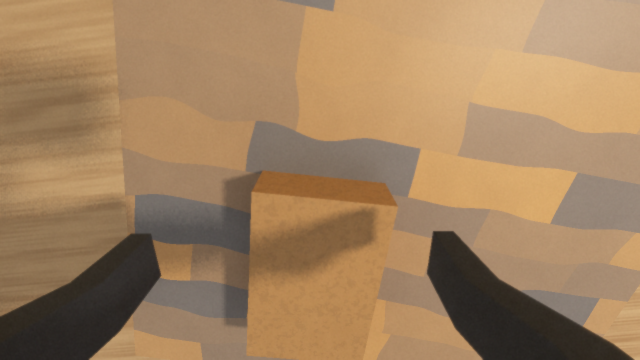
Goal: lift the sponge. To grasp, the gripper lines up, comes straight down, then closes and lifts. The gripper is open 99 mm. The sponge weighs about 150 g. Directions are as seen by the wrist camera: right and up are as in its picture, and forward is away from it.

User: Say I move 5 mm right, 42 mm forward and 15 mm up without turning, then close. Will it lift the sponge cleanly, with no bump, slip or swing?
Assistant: Yes

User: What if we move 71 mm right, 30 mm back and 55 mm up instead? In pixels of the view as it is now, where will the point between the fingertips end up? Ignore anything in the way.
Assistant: (553, 73)

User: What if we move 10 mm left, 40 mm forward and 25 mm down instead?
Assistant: (279, 285)

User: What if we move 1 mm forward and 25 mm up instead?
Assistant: (293, 184)

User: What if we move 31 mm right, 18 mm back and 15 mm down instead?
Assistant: (391, 317)

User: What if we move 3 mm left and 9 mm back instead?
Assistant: (282, 260)

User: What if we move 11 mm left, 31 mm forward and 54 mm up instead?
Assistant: (274, 120)

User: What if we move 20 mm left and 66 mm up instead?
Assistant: (236, 72)
